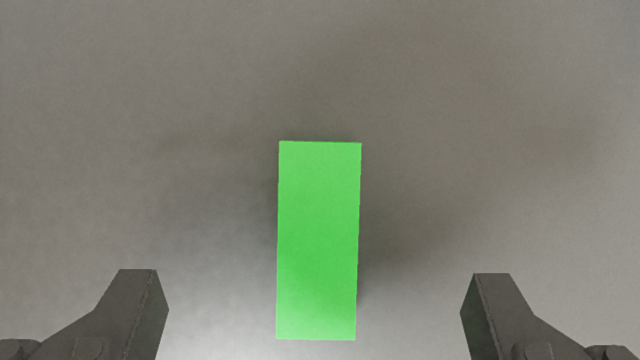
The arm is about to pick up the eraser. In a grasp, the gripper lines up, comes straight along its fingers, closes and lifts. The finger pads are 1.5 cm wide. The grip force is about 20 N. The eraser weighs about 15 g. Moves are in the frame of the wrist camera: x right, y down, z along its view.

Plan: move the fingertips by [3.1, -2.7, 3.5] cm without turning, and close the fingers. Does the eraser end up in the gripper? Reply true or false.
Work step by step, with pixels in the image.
Open fingertips: [301, 173] and [531, 176]
Their height above the table: 0.8 cm
Way in: a finger hits the eraser at [278, 215].
Answer: false

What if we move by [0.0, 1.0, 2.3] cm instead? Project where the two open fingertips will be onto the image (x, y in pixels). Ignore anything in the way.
[190, 306] and [440, 308]

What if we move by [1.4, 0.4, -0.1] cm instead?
[222, 309] and [528, 312]
